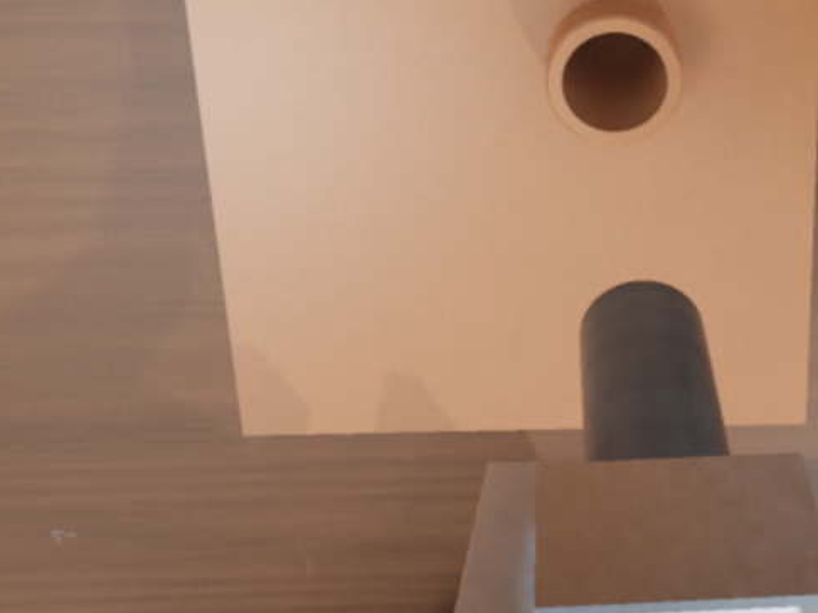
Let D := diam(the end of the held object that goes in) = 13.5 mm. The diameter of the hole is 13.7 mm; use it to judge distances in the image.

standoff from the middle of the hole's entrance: 34.8 mm
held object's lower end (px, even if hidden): [641, 330]
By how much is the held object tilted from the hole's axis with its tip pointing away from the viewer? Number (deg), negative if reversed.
-1
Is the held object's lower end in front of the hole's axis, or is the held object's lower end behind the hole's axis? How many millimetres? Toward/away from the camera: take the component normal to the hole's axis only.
behind, 15.9 mm
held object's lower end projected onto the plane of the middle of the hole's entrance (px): [630, 194]
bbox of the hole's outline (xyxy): [561, 32, 667, 131]
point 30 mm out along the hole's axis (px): [621, 179]
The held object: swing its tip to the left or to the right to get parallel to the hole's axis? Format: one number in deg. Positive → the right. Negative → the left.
1
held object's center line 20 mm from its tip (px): [655, 441]
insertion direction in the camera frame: [0.00, -0.35, 0.94]
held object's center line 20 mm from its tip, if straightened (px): [650, 440]
